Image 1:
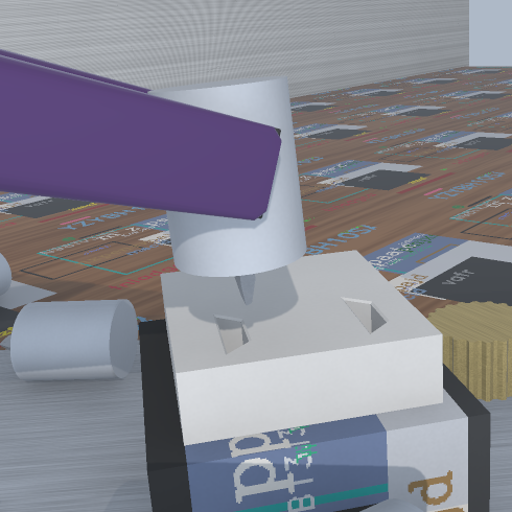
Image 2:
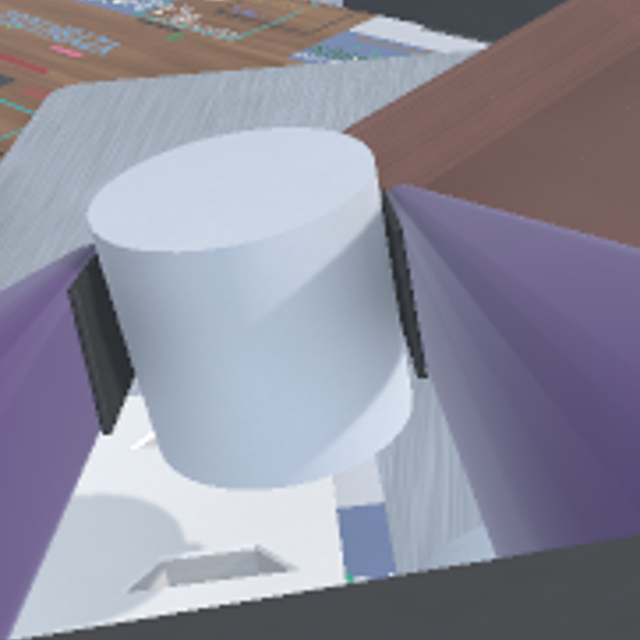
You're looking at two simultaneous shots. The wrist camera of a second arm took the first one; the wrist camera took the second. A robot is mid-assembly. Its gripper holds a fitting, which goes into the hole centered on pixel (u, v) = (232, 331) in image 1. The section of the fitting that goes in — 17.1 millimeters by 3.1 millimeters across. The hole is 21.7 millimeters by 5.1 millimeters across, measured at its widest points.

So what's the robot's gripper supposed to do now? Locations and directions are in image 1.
Swing the fitting's back end 3° to the right and 3° nearer to the camera, pivoting on its tip. Move the fitting 3 mm to the left and 13 mm further from the camera. Then slide it straight in.

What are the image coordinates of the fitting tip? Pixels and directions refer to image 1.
(246, 300)

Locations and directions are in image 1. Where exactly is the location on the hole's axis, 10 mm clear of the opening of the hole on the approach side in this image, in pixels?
(228, 286)

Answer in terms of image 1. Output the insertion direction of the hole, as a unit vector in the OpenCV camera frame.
[0.05, 0.95, 0.29]

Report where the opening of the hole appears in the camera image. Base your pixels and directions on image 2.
(208, 565)

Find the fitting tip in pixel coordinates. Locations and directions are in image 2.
(297, 473)

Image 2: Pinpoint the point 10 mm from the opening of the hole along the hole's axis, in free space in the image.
(195, 506)

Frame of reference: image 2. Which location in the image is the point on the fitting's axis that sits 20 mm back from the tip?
(267, 346)

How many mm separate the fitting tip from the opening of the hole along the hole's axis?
11 mm

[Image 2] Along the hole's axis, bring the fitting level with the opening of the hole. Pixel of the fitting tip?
(308, 541)

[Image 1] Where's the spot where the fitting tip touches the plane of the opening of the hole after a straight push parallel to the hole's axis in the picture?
(251, 353)
